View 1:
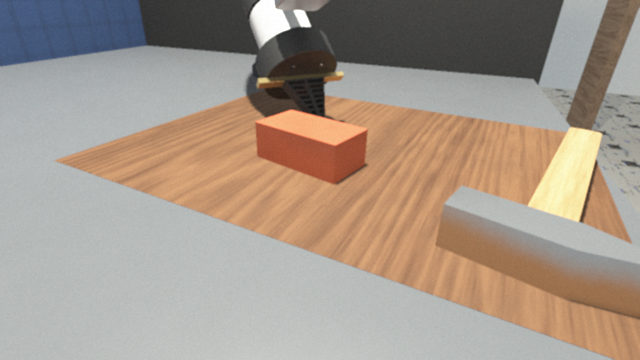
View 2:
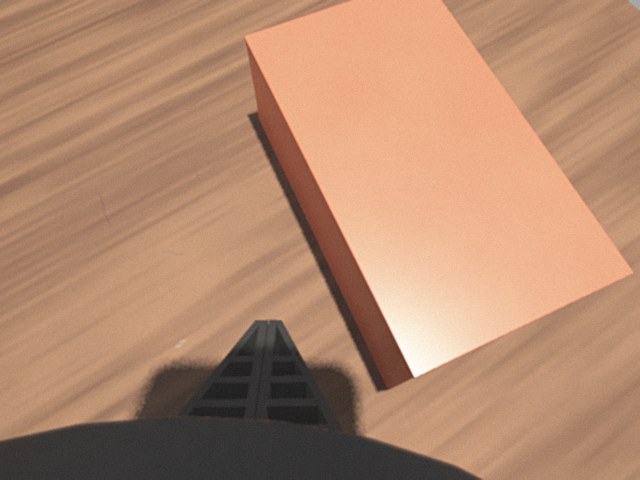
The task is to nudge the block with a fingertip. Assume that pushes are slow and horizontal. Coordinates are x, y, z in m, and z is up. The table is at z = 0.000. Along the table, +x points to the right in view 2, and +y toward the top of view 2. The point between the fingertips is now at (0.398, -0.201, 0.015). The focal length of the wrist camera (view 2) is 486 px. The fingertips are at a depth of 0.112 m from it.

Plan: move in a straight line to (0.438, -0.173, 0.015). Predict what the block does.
It slides, and turns counterclockwise by about 25° (seen from above).
